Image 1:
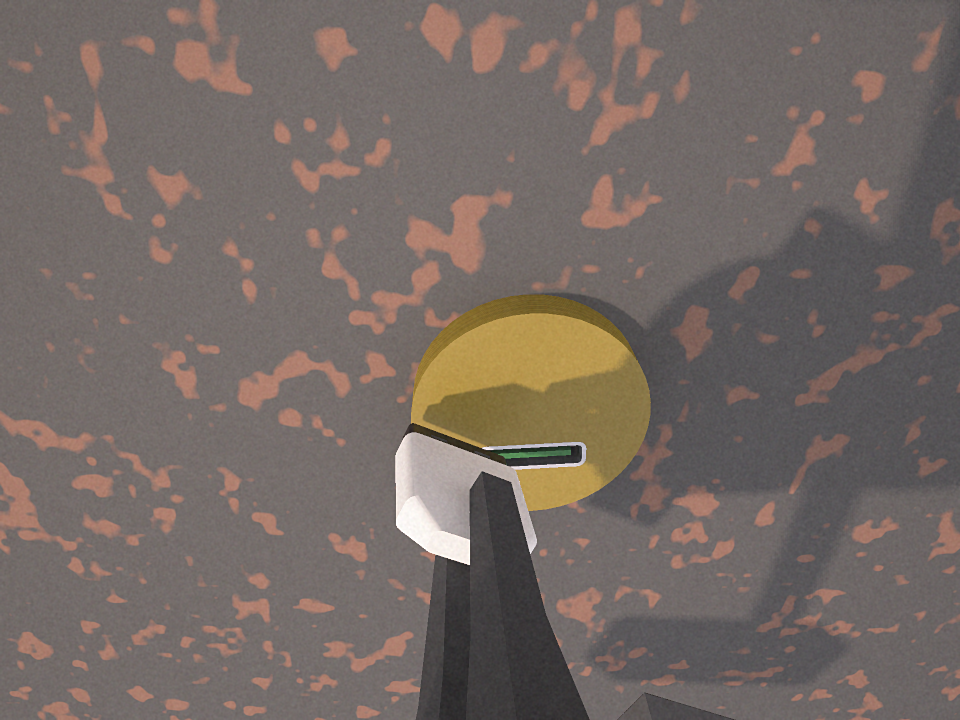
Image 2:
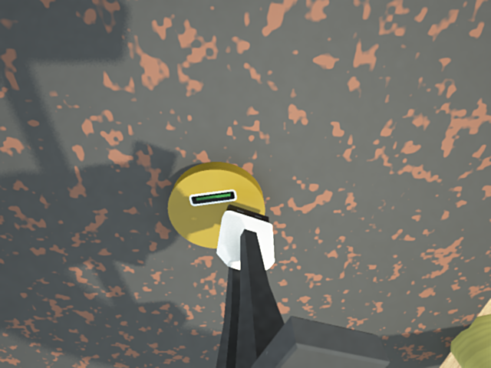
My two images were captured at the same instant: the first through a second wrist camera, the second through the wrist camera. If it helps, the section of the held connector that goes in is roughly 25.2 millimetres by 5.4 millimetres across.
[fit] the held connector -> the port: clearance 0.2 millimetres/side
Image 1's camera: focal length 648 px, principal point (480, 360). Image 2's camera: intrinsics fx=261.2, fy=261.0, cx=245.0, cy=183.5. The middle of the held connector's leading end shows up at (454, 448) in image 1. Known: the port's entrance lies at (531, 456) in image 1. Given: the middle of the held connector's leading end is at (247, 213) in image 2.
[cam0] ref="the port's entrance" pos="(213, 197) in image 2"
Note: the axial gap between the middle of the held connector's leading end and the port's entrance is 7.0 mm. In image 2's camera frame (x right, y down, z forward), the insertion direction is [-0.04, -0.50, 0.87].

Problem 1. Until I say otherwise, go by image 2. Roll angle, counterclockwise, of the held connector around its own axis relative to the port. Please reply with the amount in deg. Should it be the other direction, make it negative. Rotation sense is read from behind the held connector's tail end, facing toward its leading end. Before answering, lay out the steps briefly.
Across its leading end, its midline runs from (227, 206) to (267, 219)
Matched to the port, that would run from (226, 214) to (269, 211)
So it's rolled about 30° clockwise
Answer: -30
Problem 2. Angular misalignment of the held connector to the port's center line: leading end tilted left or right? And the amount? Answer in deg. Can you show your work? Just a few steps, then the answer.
Leading end at (247, 213)
10 mm back along its center line: (247, 225)
If it were straight, that would be at (248, 224)
The difference has a component of 1.3 px left
At about 1.82 px/mm, that's 1.3 / 1.82 = 0.7 mm
Its tail end leans asin(0.7 / 10) = 4° that way, so its leading end points right
Answer: right, 4°
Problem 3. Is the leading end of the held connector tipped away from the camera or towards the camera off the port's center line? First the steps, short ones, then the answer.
Leading end at (247, 213)
10 mm back along its center line: (247, 225)
If it were straight, that would be at (248, 224)
The difference has a component of 1.7 px away from the camera
At about 1.44 px/mm, that's 1.7 / 1.44 = 1.2 mm
Its tail end leans asin(1.2 / 10) = 7° that way, so its leading end points towards the camera
Answer: towards
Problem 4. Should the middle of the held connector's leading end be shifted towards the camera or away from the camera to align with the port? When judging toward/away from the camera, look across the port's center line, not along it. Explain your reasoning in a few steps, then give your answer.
Image 2: leading end at (247, 213), port at (213, 197)
Image 1: leading end at (454, 448), port at (531, 456)
Let g be the gap along the axis, d the offset away from image 2's camera, and s the offset to the right in image 2
s ≈ 20.4 mm
In image 2 it looks 6.5 mm out along the axis: 0.55 g + 0.83 d - 0.1 s = 6.5
In image 1 it looks -4.6 mm out along the axis: 0.63 g - 0.74 d - 0.24 s = -4.6
Solving: g = 7.1 mm, d = 5.6 mm
Answer: towards
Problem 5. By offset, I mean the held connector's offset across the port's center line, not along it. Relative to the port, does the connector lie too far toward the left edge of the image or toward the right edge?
It lies too far toward the right edge.
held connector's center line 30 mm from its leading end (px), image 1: (467, 529)
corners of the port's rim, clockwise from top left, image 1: (481, 450), (582, 444), (581, 462), (482, 468)
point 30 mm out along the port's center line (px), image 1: (546, 544)
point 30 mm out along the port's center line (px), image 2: (208, 231)
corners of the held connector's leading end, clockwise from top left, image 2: (228, 203), (269, 216), (265, 222), (225, 210)
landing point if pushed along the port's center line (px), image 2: (247, 206)
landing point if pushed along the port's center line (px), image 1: (454, 431)
